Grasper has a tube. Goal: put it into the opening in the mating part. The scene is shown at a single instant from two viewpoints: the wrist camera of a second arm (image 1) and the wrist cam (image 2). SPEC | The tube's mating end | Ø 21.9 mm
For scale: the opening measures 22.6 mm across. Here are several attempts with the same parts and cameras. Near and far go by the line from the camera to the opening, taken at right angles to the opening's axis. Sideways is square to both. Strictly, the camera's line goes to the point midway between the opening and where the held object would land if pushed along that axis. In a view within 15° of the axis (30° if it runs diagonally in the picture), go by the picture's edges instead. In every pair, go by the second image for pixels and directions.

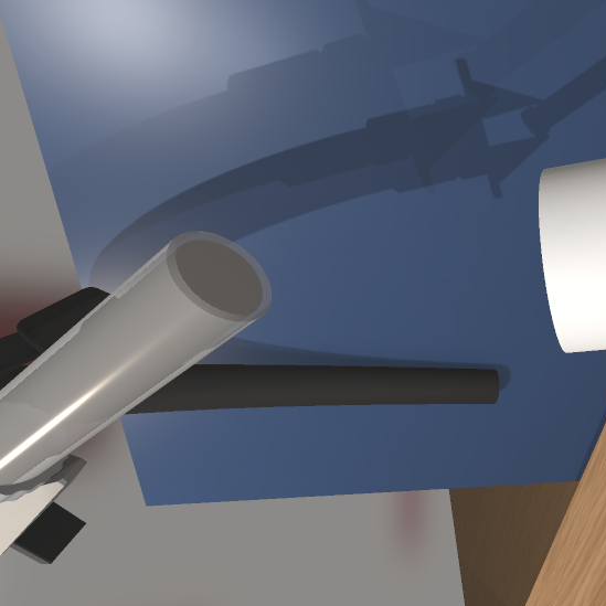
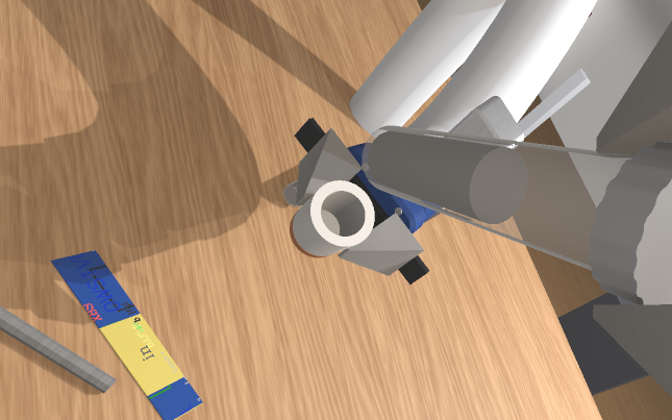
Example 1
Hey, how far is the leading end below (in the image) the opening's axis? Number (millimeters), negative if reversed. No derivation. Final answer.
-5.7
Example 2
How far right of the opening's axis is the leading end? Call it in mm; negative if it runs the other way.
-3.8

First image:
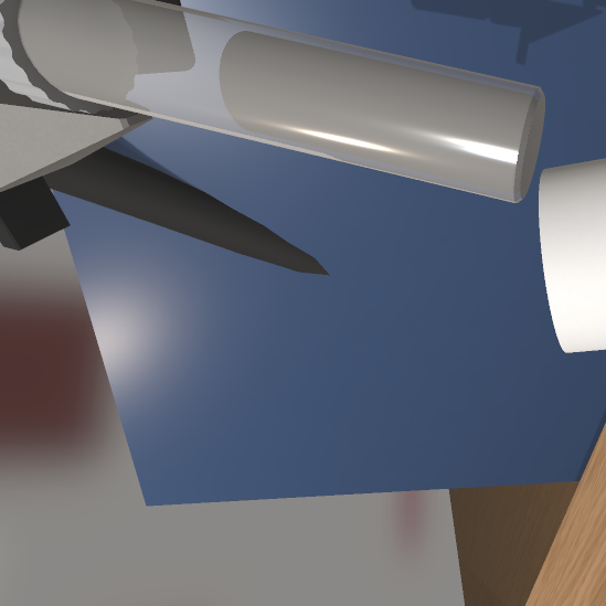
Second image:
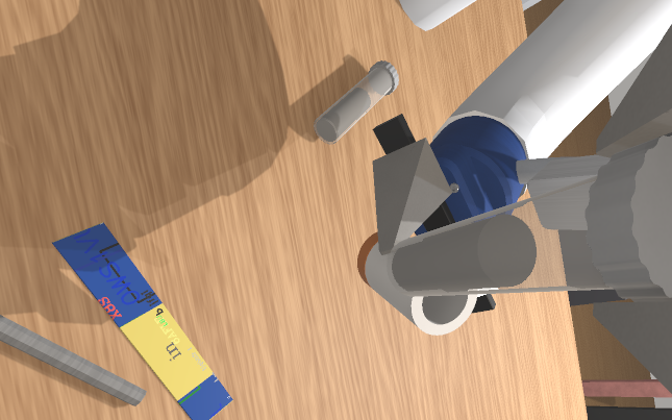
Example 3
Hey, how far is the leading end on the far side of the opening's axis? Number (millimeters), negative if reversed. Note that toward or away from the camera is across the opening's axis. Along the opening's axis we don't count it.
-25.0
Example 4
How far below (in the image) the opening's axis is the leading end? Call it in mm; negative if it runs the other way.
-3.5

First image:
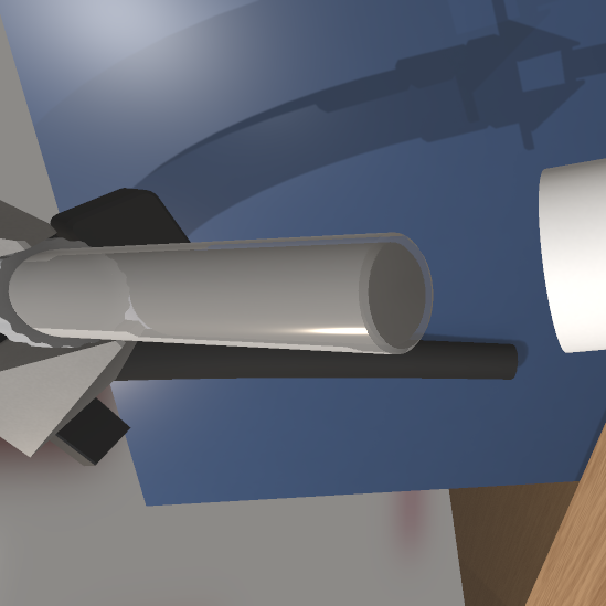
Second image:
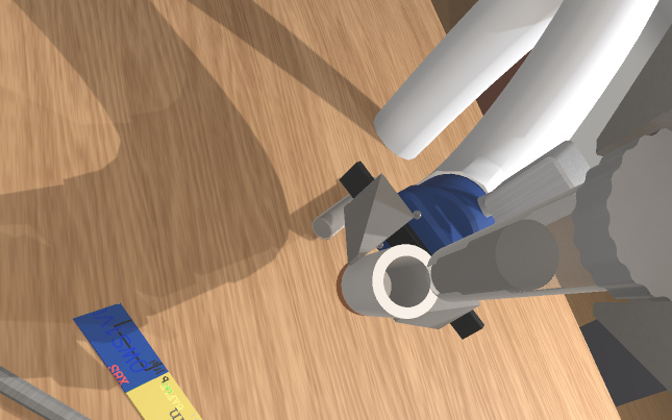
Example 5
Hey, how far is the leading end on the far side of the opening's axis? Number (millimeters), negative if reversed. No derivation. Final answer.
7.1
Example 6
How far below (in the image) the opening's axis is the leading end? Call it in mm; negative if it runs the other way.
-0.8

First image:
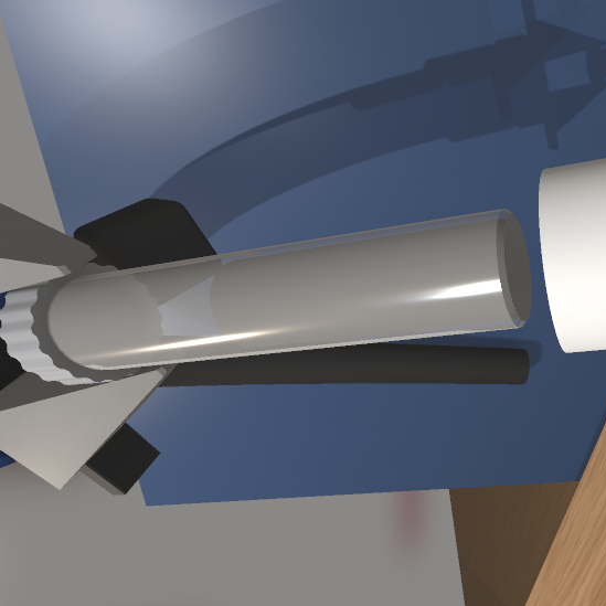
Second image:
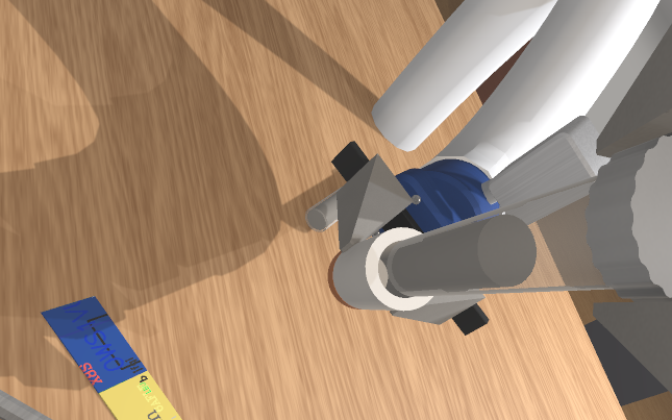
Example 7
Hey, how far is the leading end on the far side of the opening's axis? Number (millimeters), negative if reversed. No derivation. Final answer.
0.0
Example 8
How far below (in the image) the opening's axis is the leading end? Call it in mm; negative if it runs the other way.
0.0

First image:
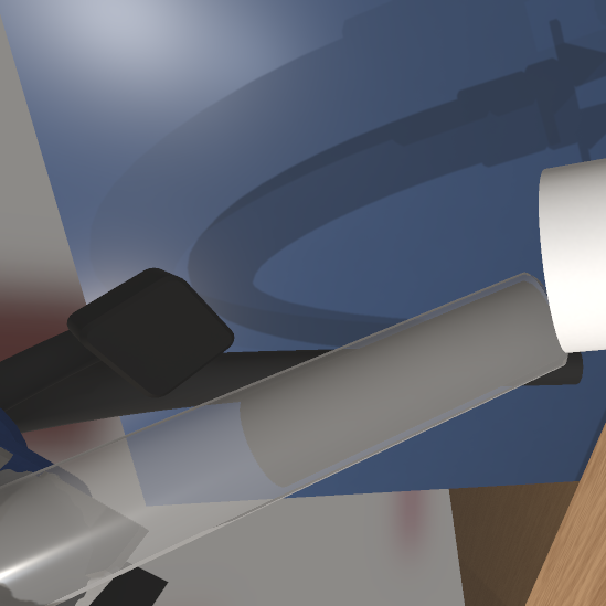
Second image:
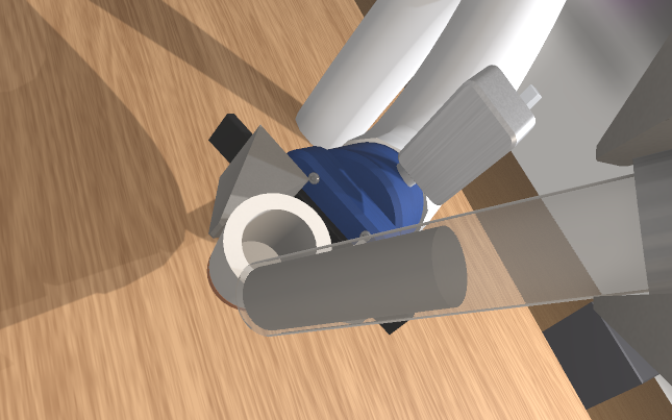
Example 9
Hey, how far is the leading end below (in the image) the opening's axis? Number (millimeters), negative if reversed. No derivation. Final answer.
17.6
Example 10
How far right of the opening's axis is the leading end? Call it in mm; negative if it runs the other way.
-5.2
